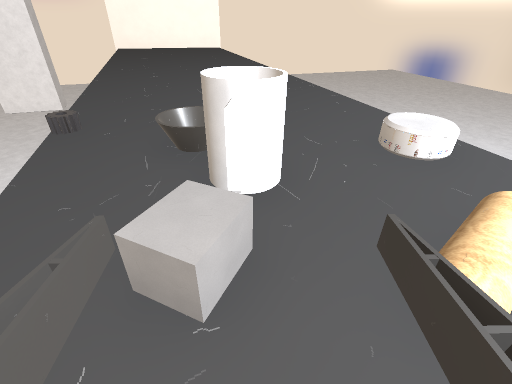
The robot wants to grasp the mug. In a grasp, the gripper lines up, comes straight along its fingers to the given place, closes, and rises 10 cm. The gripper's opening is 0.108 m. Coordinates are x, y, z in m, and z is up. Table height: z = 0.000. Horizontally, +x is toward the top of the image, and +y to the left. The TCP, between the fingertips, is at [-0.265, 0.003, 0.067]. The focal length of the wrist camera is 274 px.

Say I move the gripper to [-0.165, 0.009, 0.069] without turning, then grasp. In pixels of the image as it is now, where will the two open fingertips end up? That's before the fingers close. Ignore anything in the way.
[164, 135] and [318, 136]

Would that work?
No.

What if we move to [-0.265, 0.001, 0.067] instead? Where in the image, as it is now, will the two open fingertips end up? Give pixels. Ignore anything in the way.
[113, 232] and [384, 230]

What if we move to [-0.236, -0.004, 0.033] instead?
[163, 245] and [358, 244]
